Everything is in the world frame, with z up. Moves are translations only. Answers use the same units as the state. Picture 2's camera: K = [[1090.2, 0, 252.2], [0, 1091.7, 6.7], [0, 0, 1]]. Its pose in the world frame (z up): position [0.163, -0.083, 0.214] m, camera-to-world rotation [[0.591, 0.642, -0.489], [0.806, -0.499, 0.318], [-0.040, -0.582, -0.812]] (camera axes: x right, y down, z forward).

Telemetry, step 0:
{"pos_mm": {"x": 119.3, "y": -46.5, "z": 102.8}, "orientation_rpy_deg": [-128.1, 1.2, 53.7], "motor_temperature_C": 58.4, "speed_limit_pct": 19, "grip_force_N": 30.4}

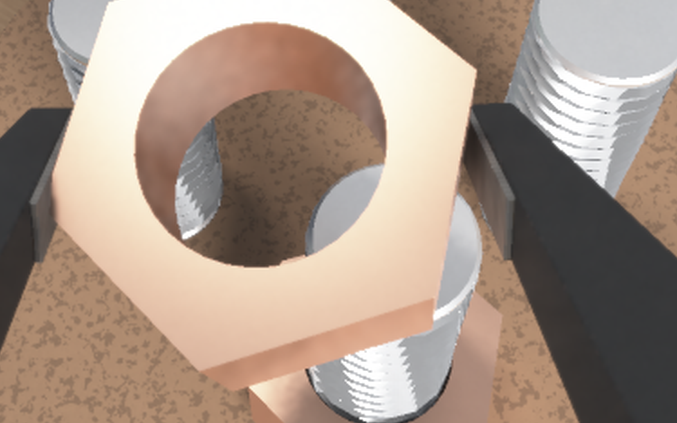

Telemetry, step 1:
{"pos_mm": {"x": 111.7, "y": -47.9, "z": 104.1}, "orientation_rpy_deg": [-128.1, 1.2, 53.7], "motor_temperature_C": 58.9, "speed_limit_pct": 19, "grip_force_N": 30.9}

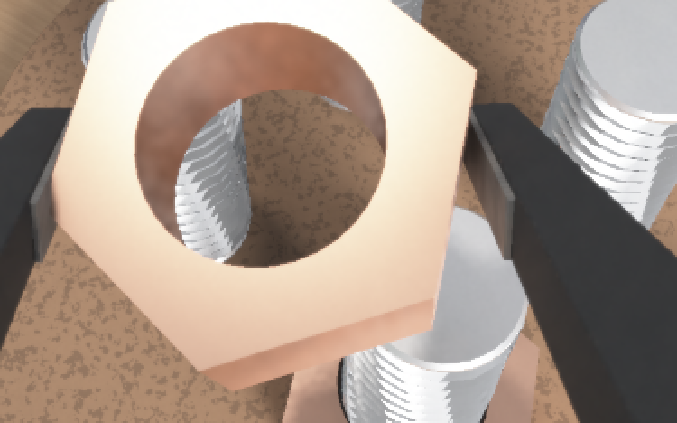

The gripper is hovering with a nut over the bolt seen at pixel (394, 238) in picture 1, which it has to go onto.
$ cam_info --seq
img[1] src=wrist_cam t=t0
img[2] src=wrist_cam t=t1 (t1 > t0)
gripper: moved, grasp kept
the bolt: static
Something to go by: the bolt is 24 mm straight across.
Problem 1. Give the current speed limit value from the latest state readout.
19%
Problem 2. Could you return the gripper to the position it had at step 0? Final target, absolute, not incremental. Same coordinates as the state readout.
{"x": 119.3, "y": -46.5, "z": 102.8}
